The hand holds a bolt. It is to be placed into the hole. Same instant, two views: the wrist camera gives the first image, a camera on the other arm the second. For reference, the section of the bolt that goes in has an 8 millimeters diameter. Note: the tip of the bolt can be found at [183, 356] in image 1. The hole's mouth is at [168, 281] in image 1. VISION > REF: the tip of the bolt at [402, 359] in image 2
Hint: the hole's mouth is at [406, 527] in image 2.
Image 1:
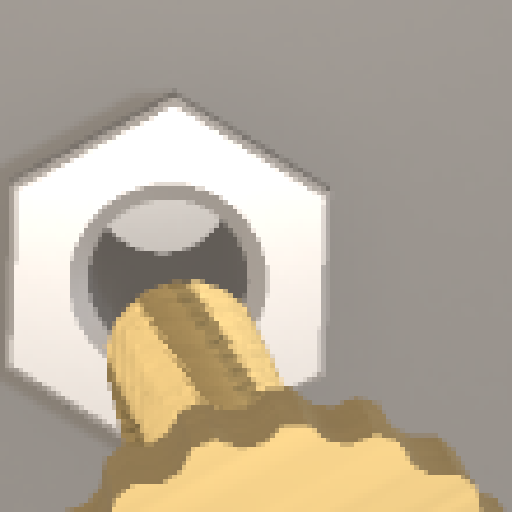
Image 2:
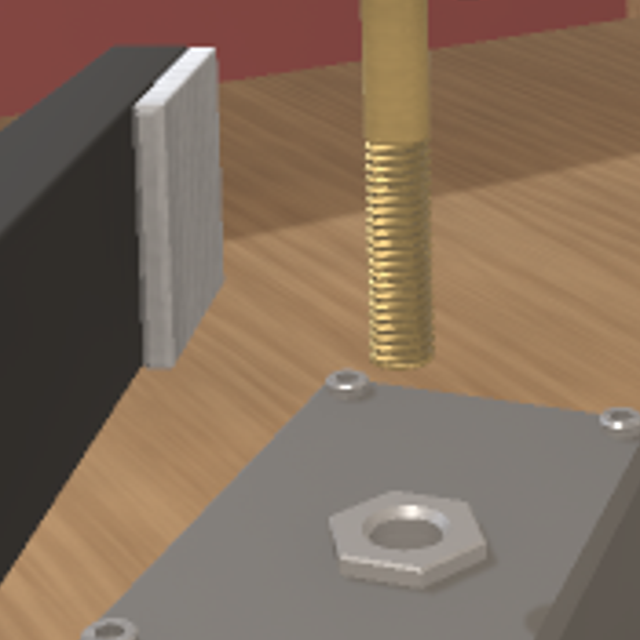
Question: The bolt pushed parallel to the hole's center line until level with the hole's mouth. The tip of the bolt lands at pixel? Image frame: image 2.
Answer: [400, 527]

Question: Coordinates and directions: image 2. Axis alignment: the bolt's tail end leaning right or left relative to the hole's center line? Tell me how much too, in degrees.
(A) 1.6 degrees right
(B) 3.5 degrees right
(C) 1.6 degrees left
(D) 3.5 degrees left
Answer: C

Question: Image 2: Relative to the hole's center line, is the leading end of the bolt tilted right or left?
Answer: right

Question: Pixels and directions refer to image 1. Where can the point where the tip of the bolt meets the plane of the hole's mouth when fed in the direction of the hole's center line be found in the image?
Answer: [177, 273]

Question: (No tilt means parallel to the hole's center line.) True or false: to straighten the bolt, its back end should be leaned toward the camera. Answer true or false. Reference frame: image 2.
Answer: true

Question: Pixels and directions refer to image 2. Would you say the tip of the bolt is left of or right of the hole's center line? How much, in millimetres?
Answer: left, 0.7 mm

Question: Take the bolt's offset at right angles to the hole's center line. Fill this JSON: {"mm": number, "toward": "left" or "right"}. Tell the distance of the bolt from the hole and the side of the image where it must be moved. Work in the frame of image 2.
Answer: {"mm": 0.7, "toward": "right"}

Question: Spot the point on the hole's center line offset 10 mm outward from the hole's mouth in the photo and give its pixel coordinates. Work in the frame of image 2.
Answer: [407, 451]

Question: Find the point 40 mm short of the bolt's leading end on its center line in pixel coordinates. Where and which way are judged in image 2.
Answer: [394, 32]

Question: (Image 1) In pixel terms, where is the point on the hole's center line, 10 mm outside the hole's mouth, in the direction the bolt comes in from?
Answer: [170, 317]

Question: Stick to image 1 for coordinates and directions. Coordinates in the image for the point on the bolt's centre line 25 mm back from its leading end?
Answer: [229, 489]

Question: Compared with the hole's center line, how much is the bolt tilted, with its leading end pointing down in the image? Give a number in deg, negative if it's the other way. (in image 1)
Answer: -1.1
